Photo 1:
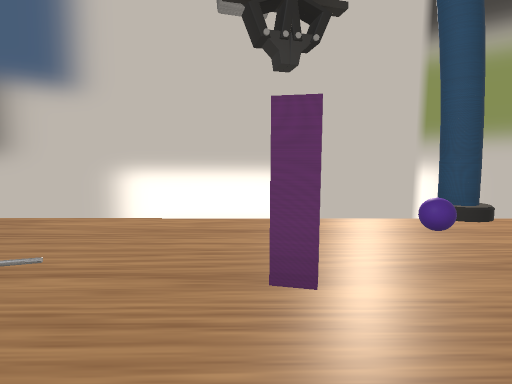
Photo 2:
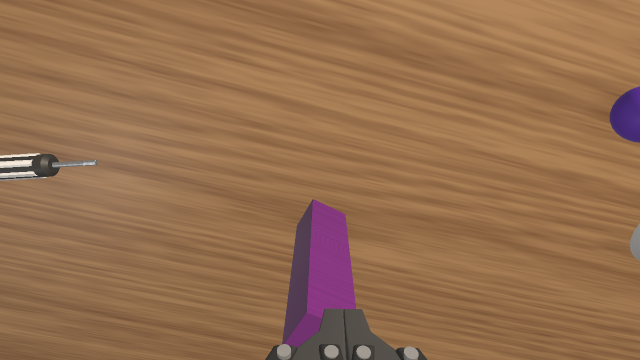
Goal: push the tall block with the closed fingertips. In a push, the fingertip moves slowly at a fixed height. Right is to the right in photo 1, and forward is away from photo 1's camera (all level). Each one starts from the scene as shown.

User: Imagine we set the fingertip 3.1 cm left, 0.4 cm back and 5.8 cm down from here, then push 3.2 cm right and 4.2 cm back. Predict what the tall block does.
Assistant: It starts to tip over.

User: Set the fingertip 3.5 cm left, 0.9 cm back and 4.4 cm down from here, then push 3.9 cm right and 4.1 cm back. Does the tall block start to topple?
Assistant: Yes

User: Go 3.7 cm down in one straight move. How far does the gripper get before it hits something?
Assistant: All the way

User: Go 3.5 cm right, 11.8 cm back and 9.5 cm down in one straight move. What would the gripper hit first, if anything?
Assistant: The tall block

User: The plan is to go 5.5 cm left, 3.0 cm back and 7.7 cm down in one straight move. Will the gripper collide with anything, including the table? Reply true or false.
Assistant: false
